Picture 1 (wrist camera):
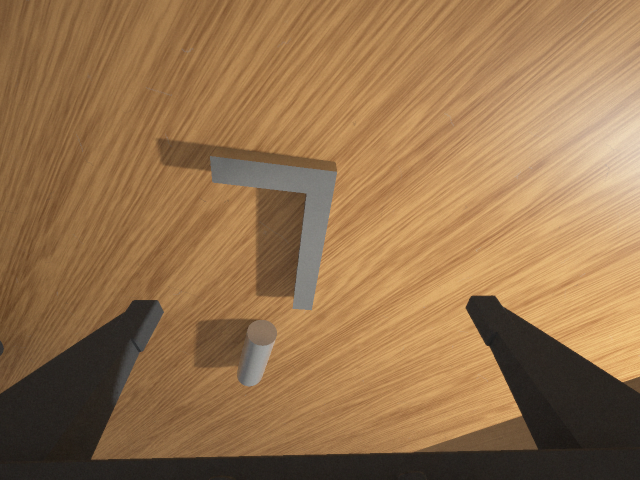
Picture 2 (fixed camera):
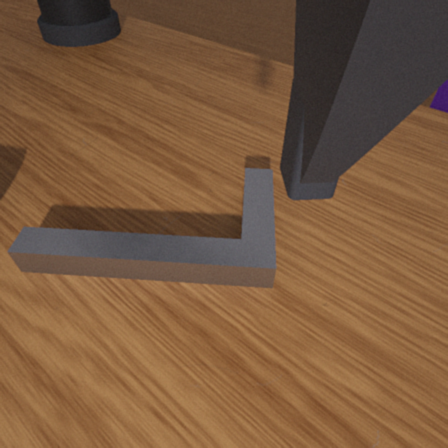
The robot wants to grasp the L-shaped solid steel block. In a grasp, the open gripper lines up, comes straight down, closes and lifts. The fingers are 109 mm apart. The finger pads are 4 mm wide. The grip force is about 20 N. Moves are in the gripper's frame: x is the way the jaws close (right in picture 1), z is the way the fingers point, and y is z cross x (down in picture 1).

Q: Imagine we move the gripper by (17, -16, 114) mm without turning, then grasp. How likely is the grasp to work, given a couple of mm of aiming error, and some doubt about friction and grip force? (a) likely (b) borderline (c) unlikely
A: c
